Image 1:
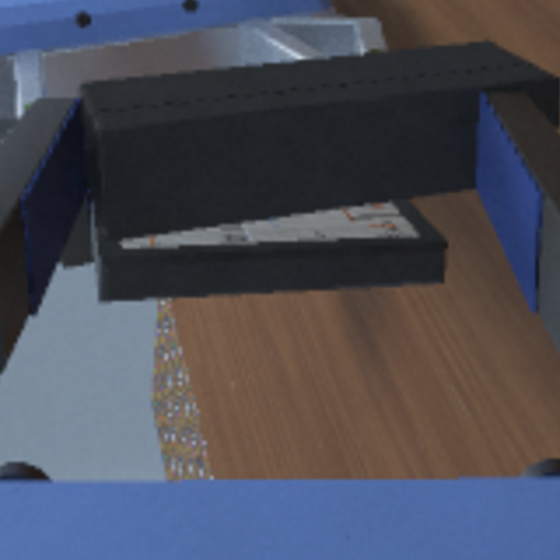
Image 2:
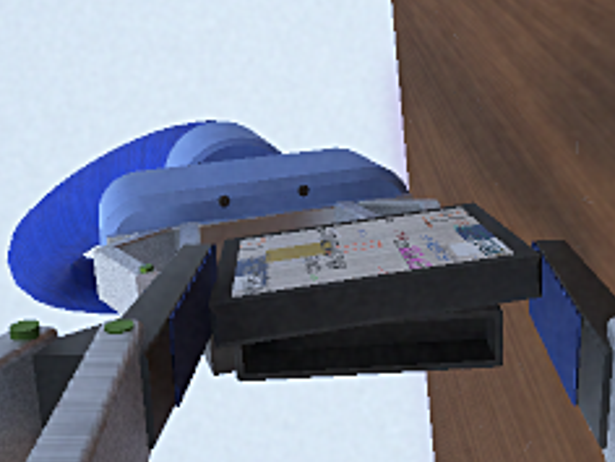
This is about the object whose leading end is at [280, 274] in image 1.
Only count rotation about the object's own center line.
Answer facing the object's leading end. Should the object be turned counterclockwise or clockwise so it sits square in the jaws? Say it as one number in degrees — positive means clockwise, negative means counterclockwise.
-7
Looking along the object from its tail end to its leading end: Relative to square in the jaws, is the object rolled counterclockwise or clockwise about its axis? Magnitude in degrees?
counterclockwise, 7 degrees
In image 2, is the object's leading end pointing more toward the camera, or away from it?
away
